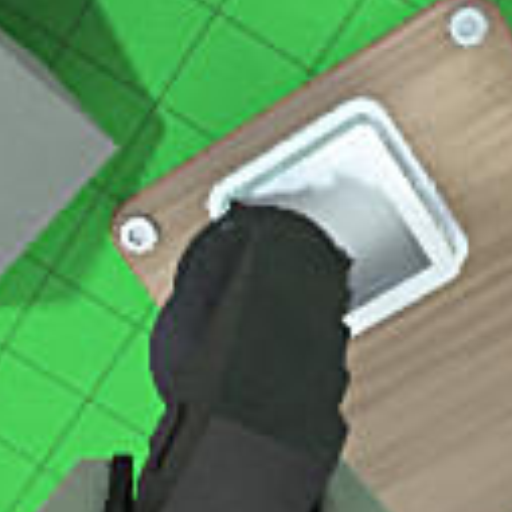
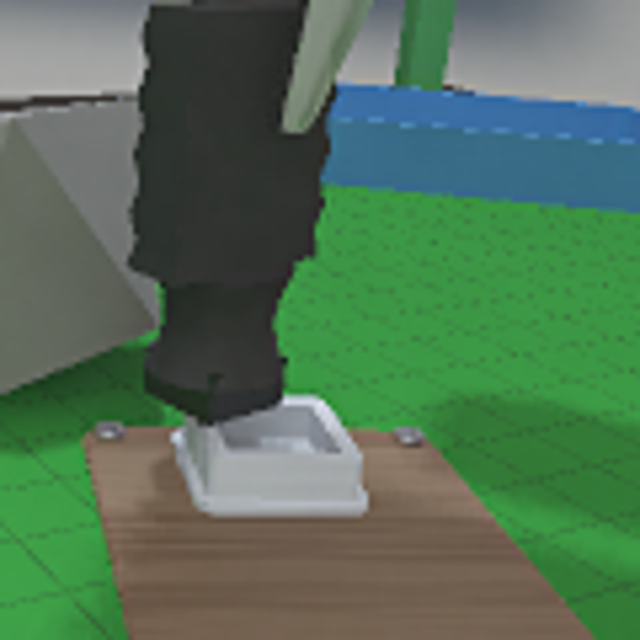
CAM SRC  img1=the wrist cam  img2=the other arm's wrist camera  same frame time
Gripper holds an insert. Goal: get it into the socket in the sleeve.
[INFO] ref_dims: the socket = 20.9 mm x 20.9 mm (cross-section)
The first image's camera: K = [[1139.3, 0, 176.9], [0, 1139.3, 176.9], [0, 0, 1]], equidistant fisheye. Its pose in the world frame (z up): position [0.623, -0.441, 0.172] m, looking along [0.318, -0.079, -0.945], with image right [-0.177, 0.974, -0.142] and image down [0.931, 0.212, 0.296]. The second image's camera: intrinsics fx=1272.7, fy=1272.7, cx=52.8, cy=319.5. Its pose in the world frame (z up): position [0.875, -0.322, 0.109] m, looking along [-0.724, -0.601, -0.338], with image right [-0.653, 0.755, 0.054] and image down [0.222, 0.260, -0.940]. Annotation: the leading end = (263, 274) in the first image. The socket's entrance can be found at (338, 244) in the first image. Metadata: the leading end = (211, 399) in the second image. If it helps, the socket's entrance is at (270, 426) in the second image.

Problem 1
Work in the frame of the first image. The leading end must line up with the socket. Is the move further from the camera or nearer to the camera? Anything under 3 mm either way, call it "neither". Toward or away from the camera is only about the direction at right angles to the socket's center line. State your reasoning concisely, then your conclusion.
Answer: The first image: leading end at (263, 274), socket at (338, 244)
The second image: leading end at (211, 399), socket at (270, 426)
Let g be the gap along the axis, d the offset away from the first image's camera, and s the offset to the right in the first image
s ≈ -10.5 mm
In the first image it looks 4.6 mm out along the axis: 0.35 g + 0.93 d + 0.08 s = 4.6
In the second image it looks 3.5 mm out along the axis: 0.92 g - 0.37 d - 0.15 s = 3.5
Solving: g = 3.9 mm, d = 4.4 mm
Final answer: Nearer

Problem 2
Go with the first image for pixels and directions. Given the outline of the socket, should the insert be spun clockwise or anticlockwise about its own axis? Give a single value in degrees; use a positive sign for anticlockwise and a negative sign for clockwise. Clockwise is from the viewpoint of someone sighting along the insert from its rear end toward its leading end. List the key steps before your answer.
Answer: Across its leading end, its midline runs from (210, 249) to (316, 298)
Matched to the socket, that would run from (230, 227) to (296, 319)
So it's rolled about 31° anticlockwise
Final answer: -31

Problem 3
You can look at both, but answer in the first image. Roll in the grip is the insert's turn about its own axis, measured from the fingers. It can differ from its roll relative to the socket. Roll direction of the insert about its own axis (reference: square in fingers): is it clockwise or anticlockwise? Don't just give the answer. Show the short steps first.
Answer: Across its leading end, its midline runs from (210, 249) to (316, 298)
Square in the fingers, that would run from (205, 272) to (322, 275)
So it's rolled about 25° clockwise
Final answer: Clockwise

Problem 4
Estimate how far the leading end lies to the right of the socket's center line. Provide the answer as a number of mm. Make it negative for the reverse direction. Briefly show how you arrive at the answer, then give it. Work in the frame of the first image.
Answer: Leading end at (263, 274), socket at (338, 244)
Gap along the axis ≈ 3.9 mm
Pushed straight in, it lands at (265, 264)
Its miss has a component of 69.9 px to the left
Scale that way ≈ 6.65 px/mm
Offset = 69.9 / 6.65 = 10.5 mm
Final answer: -10.5

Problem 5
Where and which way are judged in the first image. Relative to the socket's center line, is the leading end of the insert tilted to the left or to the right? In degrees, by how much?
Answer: Right, 1°

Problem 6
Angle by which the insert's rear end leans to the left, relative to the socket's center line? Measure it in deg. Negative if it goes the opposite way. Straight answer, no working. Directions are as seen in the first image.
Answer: +1

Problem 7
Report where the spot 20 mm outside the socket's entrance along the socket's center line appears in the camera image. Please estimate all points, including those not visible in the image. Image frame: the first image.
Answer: (336, 297)

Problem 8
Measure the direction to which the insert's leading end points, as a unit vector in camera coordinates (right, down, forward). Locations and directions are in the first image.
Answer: [0.15, -0.30, 0.94]

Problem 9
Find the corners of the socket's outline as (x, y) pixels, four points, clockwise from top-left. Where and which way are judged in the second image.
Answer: (204, 403), (310, 405), (342, 452), (227, 450)

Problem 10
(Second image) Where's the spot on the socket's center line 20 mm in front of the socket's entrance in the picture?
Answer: (283, 326)

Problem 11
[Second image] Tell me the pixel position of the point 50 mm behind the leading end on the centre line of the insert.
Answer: (236, 135)

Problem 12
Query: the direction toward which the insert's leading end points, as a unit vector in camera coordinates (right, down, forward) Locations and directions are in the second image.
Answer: [-0.04, 0.94, 0.34]

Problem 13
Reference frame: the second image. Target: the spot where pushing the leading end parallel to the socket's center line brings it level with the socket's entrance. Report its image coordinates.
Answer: (209, 418)
